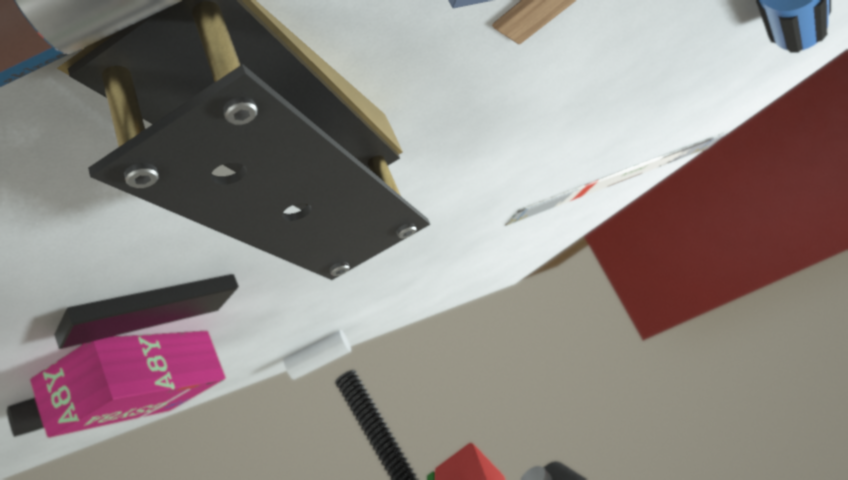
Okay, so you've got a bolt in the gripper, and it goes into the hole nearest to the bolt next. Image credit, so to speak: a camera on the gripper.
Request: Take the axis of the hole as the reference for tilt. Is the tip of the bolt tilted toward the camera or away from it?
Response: away

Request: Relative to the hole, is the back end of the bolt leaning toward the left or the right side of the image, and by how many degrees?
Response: Toward the right side, 10 degrees

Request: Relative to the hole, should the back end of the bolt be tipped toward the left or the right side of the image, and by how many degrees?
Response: Toward the left side, 10 degrees

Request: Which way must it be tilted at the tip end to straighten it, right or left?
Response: right

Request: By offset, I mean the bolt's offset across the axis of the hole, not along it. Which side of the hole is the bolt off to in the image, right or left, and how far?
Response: Left, 2.0 mm

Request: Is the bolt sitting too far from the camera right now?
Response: Yes

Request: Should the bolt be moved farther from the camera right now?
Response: No
